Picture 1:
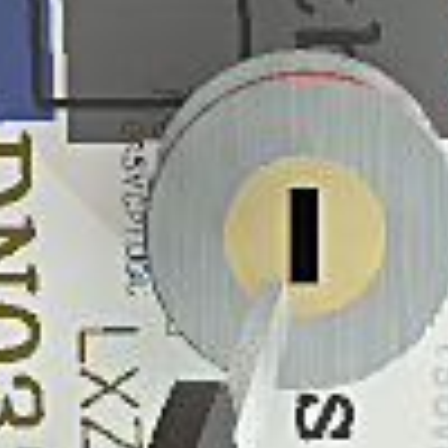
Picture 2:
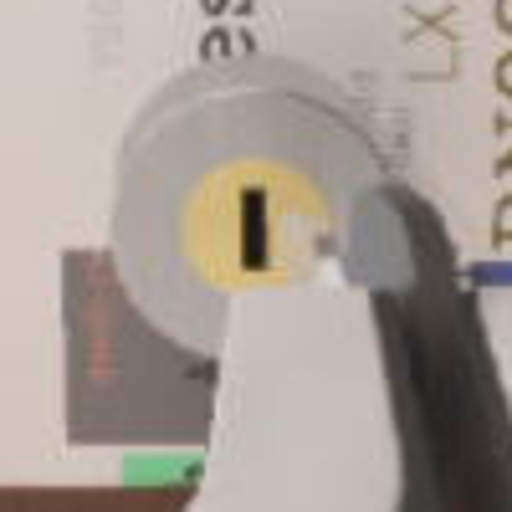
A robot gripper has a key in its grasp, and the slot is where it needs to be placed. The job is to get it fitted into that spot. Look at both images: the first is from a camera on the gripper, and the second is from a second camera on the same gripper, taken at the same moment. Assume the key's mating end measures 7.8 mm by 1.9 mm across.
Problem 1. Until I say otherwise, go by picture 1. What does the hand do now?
Swing the key's back end 8.5° to the right and 8.2° toward the top of the picture, pivoting on its tip. Move the key 2.5 mm to the right and 3.6 mm toward the top of the picture. Then guide it straight in.
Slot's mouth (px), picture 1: [304, 236]
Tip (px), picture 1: [277, 311]
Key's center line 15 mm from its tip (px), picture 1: [252, 388]
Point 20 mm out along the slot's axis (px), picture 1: [313, 293]
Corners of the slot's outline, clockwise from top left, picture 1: [289, 187], [319, 187], [318, 284], [289, 284]
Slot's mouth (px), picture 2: [254, 228]
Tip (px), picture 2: [285, 233]
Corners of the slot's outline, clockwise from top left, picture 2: [240, 186], [267, 186], [267, 270], [241, 270]
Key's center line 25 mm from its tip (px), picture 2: [343, 297]
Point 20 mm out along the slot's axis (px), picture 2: [259, 307]
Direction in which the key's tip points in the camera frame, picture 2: [-0.15, -0.03, 0.99]
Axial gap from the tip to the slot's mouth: 11.5 mm
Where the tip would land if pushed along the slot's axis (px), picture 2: [281, 192]
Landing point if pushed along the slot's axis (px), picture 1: [274, 278]
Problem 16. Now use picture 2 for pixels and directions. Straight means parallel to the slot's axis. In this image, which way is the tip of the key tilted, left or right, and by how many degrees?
Left, 9.2 degrees
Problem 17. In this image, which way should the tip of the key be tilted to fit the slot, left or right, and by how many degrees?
Right, 9.2 degrees
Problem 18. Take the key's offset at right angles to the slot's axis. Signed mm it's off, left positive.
-2.8 mm
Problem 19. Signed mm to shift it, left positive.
2.8 mm
